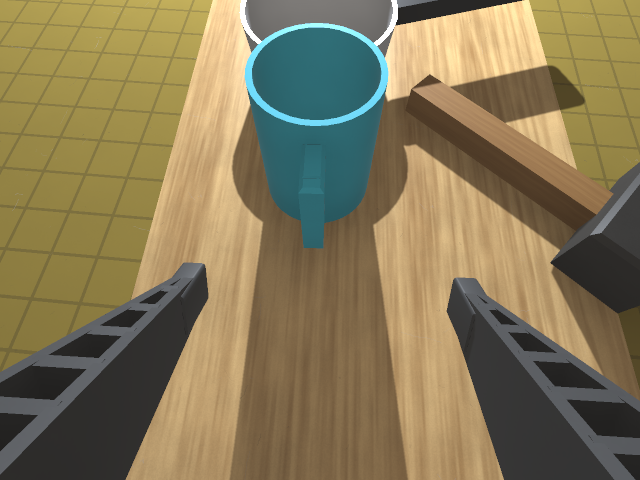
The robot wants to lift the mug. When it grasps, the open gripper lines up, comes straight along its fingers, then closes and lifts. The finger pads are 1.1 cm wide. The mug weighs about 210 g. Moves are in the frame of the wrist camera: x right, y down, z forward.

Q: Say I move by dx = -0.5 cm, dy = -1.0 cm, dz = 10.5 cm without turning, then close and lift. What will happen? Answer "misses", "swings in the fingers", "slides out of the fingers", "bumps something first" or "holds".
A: holds

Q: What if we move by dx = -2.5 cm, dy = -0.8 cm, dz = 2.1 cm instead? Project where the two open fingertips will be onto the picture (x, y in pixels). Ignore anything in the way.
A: (157, 254) and (363, 265)

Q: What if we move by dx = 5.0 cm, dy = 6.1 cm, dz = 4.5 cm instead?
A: (351, 408) and (529, 419)

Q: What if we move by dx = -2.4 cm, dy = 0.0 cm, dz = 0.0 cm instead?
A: (133, 281) and (373, 295)
